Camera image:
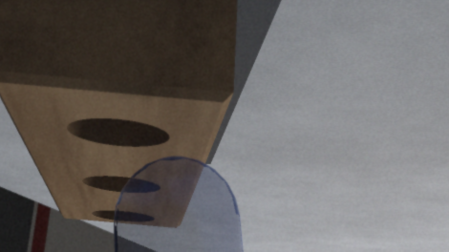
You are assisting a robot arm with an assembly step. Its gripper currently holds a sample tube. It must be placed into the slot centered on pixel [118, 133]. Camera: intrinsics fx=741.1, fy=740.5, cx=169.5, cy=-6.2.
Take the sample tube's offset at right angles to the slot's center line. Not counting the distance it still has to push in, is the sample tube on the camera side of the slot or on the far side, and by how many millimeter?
On the camera side, 21 mm.
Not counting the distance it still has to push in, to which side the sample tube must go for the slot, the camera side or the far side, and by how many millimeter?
To the far side, 21 mm.
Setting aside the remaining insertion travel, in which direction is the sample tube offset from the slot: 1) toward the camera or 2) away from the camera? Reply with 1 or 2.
1
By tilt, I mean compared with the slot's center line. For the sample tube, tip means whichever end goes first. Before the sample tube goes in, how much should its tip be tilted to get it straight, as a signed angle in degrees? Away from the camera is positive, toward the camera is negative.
+3°
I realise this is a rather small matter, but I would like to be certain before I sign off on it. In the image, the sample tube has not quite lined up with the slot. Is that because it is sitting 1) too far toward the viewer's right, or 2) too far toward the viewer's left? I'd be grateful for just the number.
1
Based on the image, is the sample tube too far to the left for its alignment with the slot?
No
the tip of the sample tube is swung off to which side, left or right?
left
